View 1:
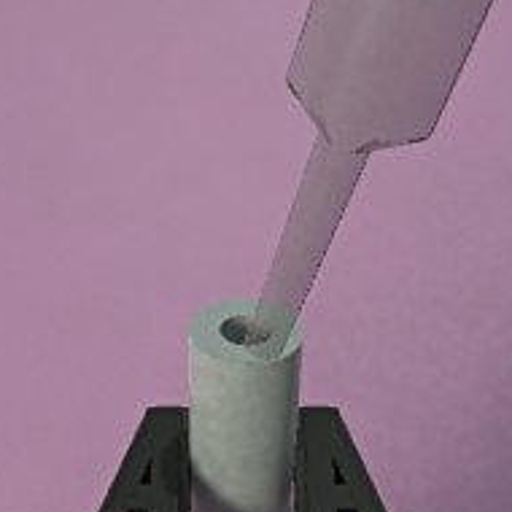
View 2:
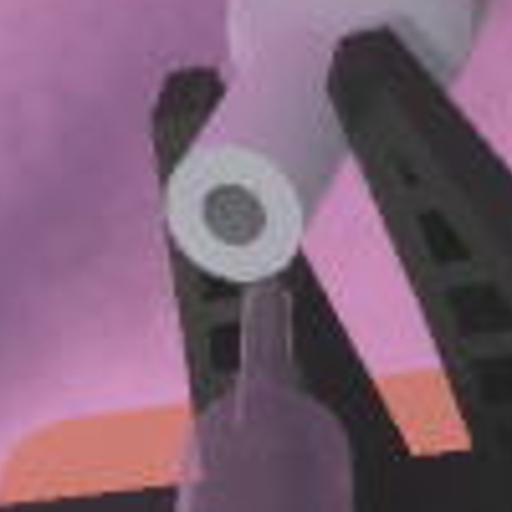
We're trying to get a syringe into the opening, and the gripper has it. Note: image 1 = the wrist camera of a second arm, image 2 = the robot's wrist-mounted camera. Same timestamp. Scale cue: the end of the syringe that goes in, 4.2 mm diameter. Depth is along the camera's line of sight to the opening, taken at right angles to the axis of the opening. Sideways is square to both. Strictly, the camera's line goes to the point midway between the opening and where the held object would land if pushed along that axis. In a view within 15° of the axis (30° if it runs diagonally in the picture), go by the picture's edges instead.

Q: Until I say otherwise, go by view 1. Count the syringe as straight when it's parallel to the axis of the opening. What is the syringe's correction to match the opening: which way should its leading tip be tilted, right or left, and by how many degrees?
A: Right, 16 degrees
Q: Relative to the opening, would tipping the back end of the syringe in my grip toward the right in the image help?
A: No
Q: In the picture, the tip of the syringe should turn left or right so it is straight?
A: right
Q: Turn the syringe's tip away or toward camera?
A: toward
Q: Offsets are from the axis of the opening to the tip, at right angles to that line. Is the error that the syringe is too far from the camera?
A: No
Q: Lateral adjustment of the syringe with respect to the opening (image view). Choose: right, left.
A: Left
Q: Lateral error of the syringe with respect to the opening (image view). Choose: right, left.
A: Right
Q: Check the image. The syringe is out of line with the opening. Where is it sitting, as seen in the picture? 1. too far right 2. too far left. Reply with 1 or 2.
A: 1
